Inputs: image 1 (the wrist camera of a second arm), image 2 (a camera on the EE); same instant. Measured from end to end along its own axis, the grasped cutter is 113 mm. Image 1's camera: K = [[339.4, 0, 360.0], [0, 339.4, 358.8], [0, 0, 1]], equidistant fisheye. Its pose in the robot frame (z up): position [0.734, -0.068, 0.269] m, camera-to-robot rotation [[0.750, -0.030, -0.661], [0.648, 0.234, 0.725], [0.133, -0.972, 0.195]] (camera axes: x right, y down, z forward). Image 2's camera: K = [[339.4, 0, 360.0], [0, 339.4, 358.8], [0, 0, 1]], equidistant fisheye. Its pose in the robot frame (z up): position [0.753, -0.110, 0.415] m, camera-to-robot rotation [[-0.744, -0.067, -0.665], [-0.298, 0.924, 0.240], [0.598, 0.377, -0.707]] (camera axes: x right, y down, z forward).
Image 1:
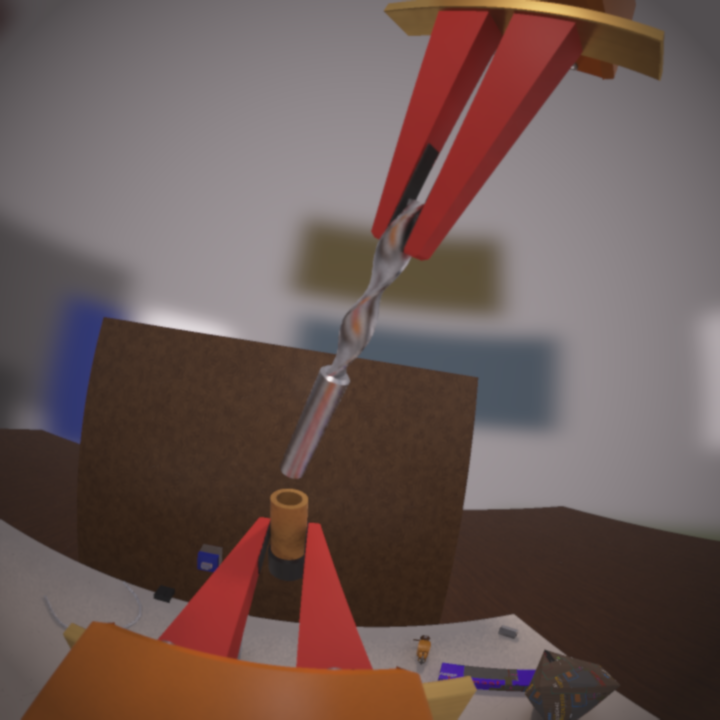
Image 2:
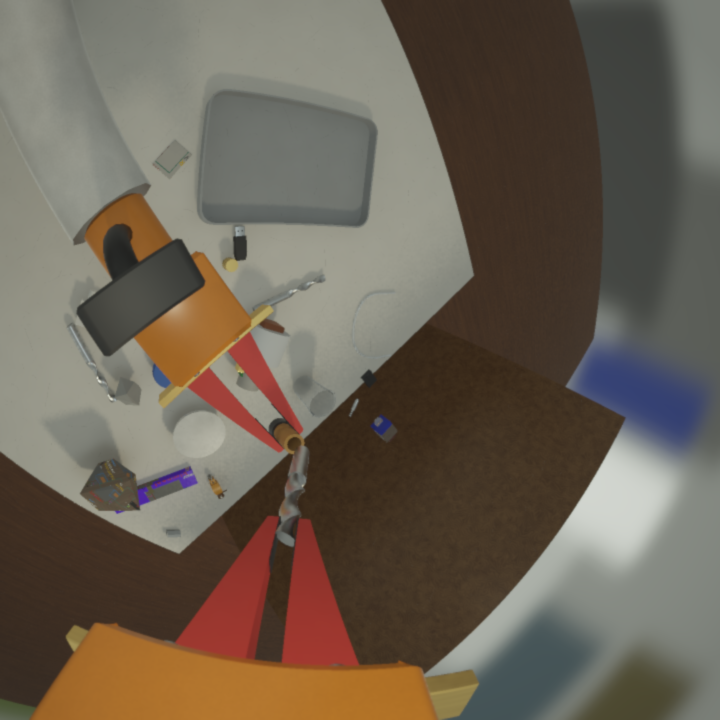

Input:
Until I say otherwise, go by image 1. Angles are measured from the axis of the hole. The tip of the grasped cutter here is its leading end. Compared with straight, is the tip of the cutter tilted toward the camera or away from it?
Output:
The tip is tilted 18.3° away from the camera.
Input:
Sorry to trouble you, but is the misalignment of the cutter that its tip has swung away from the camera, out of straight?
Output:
Yes
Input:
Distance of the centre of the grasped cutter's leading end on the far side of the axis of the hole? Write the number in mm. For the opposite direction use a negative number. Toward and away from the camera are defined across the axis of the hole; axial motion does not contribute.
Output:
+2.9
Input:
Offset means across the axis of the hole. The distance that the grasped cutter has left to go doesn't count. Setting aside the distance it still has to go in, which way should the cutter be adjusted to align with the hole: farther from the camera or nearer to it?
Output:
Nearer
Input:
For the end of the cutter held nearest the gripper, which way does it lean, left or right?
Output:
right
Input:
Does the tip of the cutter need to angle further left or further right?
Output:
Further right
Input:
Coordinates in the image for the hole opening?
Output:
(289,498)
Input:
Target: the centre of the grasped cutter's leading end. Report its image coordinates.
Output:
(291,470)
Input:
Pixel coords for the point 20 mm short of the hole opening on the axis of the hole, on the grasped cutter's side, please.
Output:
(290,457)
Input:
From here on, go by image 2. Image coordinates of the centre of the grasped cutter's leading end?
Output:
(302,452)
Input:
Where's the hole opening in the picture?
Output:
(294,444)
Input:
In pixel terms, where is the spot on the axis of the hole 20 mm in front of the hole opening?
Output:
(303,453)
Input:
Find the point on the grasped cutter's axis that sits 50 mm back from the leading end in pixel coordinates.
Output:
(296,480)
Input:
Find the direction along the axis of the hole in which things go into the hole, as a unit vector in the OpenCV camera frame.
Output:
[-0.49, -0.10, 0.87]
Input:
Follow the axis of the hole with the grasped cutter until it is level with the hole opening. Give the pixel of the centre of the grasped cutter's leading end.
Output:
(296,446)
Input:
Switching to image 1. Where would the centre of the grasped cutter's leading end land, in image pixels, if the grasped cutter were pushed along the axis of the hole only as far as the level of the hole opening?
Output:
(290,494)
